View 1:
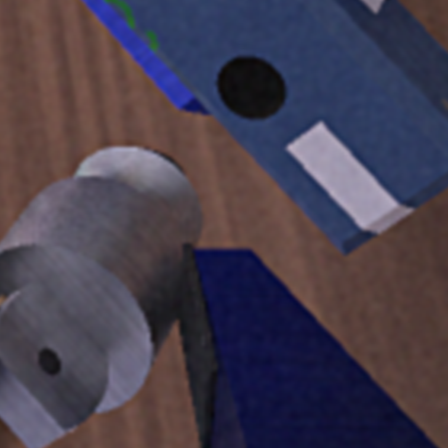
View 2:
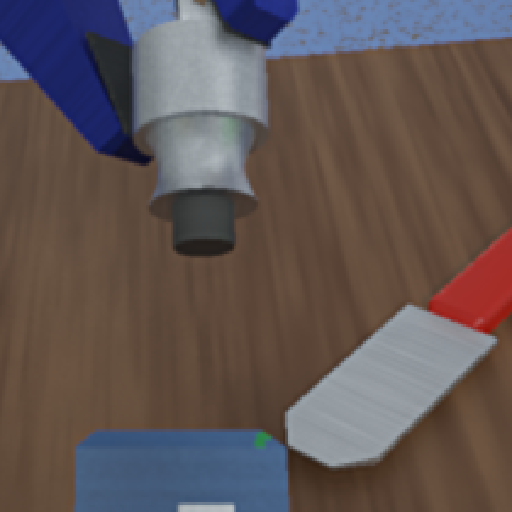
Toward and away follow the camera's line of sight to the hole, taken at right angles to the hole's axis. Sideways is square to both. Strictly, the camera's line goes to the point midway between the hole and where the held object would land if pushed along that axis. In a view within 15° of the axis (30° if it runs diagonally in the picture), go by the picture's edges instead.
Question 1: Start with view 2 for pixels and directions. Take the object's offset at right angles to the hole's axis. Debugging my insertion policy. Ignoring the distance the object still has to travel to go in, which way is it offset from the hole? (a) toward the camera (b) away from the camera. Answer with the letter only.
a

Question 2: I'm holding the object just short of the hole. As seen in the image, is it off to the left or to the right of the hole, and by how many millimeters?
To the right, 2.2 mm

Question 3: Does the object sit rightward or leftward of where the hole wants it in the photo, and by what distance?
Rightward, 2.2 mm
